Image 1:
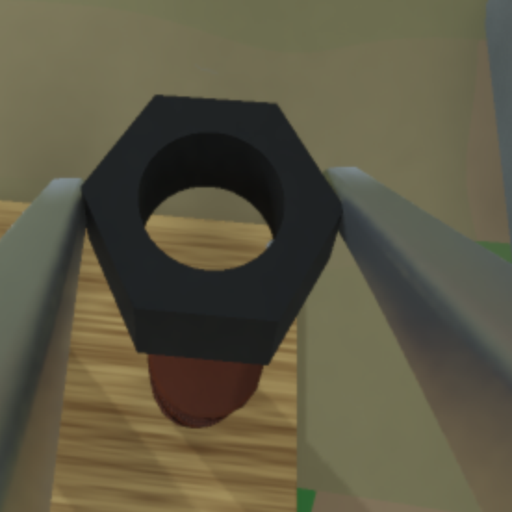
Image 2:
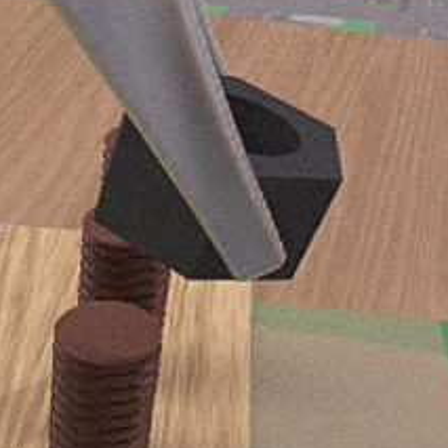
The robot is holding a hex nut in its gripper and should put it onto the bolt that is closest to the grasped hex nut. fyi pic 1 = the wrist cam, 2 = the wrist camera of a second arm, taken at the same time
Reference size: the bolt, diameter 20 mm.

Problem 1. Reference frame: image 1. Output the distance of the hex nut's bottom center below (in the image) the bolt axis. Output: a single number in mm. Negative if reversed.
-12

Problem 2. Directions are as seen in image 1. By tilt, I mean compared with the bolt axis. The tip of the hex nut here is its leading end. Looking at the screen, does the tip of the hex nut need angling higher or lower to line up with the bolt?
Higher

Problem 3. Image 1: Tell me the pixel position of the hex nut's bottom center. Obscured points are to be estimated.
(207, 249)

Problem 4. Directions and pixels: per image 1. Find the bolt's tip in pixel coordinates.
(206, 351)

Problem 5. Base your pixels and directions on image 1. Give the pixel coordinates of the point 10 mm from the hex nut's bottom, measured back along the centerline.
(209, 219)

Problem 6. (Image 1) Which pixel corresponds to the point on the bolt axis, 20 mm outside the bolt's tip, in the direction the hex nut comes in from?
(211, 338)

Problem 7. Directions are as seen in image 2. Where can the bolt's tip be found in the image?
(108, 328)

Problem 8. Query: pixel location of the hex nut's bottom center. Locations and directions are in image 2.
(194, 223)

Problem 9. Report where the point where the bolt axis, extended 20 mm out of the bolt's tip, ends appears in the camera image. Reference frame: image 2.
(116, 226)

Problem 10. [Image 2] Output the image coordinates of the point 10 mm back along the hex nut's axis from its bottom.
(217, 165)

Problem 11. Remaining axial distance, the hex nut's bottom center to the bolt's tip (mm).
21 mm

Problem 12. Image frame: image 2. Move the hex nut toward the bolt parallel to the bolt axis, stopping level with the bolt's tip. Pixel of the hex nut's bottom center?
(178, 331)

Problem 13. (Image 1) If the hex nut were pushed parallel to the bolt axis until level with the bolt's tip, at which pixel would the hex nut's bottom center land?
(202, 272)
